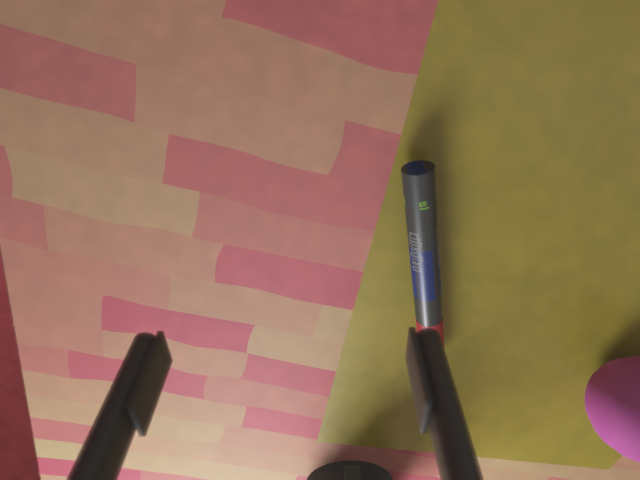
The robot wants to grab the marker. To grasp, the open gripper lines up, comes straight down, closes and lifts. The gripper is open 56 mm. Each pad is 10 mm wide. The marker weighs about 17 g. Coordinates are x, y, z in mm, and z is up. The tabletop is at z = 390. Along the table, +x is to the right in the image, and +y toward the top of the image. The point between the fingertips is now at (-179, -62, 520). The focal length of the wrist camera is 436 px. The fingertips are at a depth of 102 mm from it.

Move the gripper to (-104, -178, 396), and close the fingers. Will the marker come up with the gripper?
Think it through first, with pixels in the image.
Open fingertips: (384, 323) and (475, 321)
Their height above the table: 6 mm
Way in: clear.
The fingers overlap it by 10 mm from their tips.
Width at the pads: 17 mm
Once gripped, the pads press on it about 5° from head-on.
Weight: about 17 g
Center of mass: (426, 279), 37 mm horizontally from the middle of where it's gripped
The pads can hold that.
Answer: Yes

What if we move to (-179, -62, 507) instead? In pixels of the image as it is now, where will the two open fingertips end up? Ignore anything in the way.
(183, 306) and (398, 303)

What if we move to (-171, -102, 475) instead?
(248, 330) and (398, 327)

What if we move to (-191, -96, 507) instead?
(165, 392) and (349, 390)

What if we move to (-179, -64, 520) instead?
(170, 352) and (405, 348)

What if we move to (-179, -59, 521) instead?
(164, 341) and (408, 338)

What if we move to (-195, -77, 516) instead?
(123, 374) and (337, 372)

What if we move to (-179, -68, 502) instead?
(192, 311) and (393, 308)

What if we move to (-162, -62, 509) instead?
(248, 313) and (467, 309)
